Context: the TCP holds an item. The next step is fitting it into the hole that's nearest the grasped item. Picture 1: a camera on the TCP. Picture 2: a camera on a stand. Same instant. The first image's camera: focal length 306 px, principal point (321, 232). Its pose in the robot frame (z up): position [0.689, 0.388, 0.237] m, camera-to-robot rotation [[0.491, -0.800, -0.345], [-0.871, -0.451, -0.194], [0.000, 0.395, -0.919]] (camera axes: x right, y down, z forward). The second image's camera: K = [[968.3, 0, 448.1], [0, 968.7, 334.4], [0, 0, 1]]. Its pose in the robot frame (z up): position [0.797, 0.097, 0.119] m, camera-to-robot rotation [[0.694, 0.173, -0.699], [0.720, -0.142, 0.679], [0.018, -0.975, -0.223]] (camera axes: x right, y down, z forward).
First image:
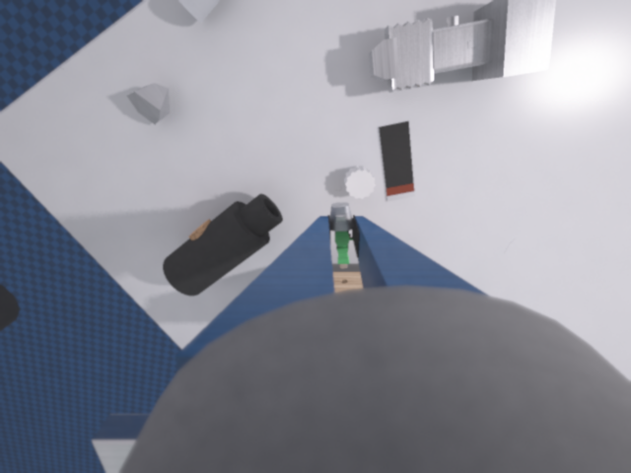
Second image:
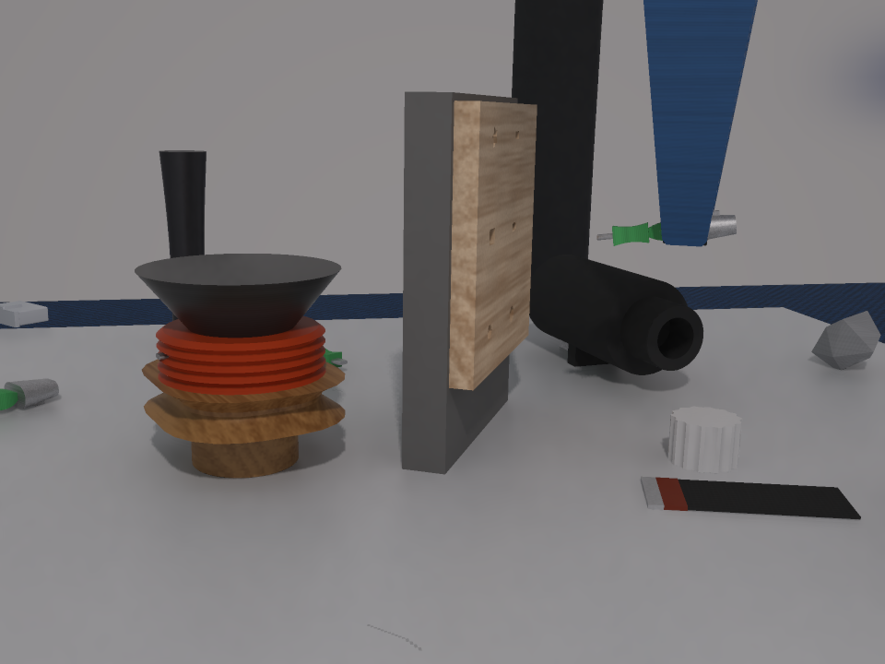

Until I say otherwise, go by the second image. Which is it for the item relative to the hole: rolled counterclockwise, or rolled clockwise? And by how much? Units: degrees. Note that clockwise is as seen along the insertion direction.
Can't tell exactly from this view: probably between 22.0 degrees clockwise and 10.0 degrees counterclockwise. I'd look again from closer, or from another side.
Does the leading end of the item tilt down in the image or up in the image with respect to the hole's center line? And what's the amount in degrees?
down, 8.5 degrees
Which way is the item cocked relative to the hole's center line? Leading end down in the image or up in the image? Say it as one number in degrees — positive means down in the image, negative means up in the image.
8.5
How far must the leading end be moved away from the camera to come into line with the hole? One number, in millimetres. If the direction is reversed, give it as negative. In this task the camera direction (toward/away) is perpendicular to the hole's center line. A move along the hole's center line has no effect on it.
-2.9
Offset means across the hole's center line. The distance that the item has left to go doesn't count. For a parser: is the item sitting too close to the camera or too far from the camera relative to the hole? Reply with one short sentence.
It is too far from the camera.
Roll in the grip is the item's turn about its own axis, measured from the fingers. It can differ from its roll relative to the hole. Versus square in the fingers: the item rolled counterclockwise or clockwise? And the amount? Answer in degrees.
Can't tell exactly from this view: probably between 26.0 degrees clockwise and 5.0 degrees counterclockwise. A closer look or another angle would help.
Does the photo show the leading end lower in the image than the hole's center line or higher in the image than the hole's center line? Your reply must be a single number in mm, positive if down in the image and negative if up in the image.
2.0
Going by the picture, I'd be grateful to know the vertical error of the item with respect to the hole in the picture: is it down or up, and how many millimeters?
Down, 2.0 mm
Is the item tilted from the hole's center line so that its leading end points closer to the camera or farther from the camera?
closer
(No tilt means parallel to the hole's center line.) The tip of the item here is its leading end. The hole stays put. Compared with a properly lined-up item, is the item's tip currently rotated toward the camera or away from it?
The tip is rotated 3.9° toward the camera.
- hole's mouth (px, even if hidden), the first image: (347, 306)
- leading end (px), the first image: (343, 267)
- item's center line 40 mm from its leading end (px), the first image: (340, 205)
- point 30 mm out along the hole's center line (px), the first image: (348, 262)
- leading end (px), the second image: (597, 237)
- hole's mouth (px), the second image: (514, 226)
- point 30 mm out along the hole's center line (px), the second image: (612, 231)
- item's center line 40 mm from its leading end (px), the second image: (734, 224)
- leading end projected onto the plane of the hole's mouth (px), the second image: (516, 233)
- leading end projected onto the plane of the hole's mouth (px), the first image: (342, 303)
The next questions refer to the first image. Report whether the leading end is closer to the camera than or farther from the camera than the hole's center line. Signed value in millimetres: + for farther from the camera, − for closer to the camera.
2.1
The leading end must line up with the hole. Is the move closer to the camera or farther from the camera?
closer
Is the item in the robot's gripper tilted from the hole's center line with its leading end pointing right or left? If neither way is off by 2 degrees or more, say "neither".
right
